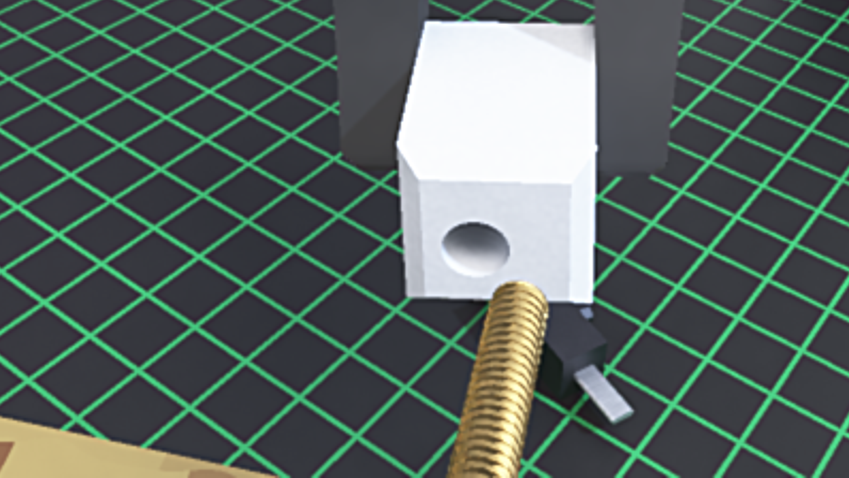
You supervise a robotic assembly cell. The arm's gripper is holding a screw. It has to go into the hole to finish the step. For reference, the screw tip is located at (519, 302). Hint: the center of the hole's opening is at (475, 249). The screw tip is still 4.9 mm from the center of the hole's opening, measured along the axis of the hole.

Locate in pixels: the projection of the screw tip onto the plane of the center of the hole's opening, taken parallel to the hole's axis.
(522, 263)
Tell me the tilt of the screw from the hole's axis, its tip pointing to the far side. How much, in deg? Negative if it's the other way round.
3
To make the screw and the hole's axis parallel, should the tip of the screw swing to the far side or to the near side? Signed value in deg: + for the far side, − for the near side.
-3
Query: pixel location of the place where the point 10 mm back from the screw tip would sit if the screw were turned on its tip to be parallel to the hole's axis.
(513, 394)
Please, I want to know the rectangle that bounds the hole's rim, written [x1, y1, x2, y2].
[441, 222, 509, 276]
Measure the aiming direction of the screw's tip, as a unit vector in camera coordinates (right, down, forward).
[0.15, -0.39, 0.91]
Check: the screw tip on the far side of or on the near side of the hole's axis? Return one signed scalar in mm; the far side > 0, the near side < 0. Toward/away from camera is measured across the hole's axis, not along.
1.0
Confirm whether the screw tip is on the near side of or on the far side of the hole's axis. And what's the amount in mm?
1.0 mm to the far side
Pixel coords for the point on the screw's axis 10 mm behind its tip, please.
(501, 387)
